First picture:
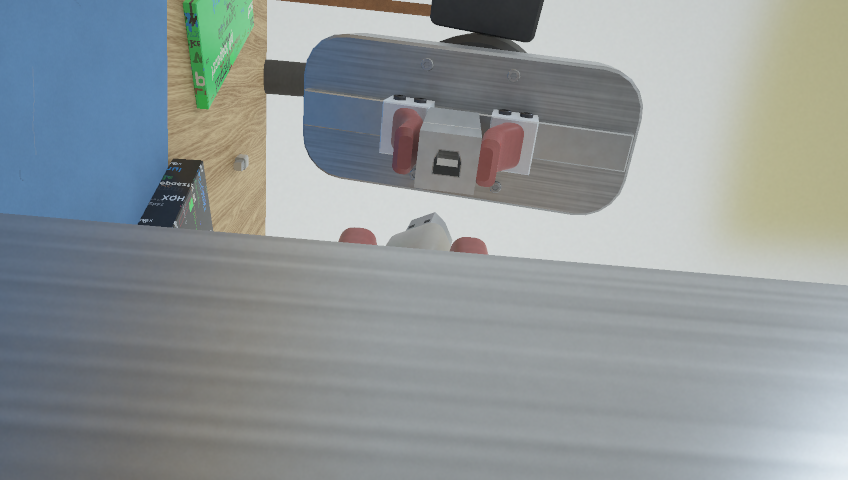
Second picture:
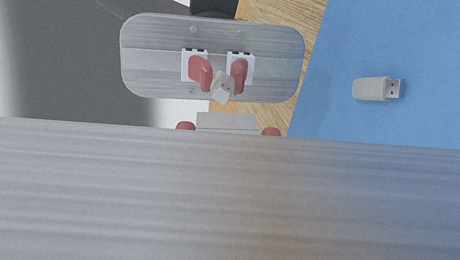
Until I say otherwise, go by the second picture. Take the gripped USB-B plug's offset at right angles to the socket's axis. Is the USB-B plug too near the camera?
No

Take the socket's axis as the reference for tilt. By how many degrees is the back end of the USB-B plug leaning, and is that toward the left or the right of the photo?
5.0°, toward the right.

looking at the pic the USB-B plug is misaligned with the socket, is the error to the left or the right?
to the right

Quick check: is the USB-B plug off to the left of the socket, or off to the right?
It's off to the right.
